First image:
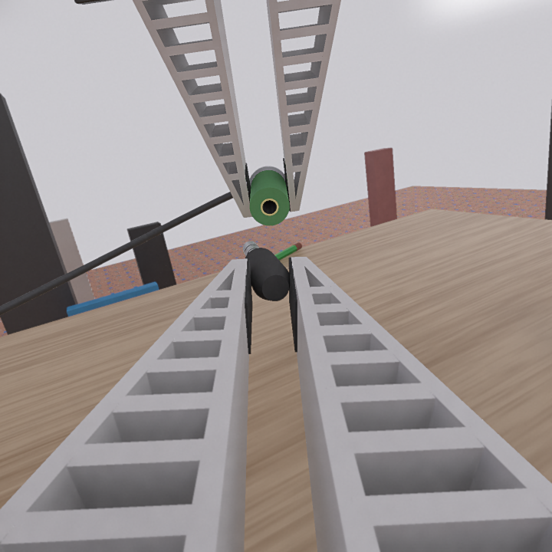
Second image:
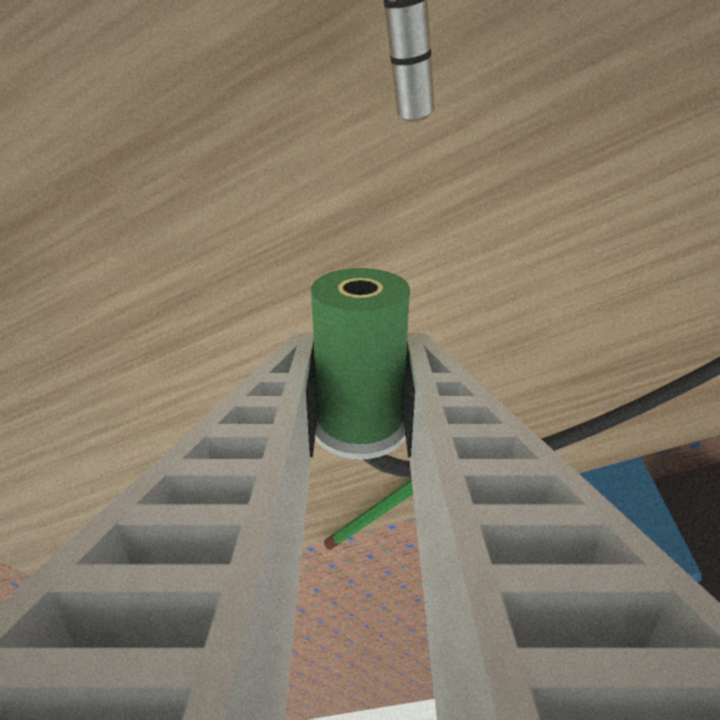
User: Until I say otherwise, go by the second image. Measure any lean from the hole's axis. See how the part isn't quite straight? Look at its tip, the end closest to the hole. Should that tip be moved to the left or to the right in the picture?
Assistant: Left
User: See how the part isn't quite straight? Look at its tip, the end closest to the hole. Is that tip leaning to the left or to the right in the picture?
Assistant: Right
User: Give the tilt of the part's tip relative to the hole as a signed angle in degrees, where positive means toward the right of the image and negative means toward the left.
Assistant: +9°
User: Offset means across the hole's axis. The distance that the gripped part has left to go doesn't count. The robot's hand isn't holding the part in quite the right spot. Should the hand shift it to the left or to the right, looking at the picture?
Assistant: It should shift it to the left.
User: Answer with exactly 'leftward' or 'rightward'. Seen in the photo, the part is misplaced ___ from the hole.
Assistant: rightward
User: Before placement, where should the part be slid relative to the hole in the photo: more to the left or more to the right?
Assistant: It should be slid more to the left.
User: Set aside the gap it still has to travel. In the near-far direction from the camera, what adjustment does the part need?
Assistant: Move it nearer the camera.
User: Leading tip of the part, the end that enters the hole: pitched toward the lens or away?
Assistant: Away
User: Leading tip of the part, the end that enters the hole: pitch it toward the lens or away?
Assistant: Toward the lens
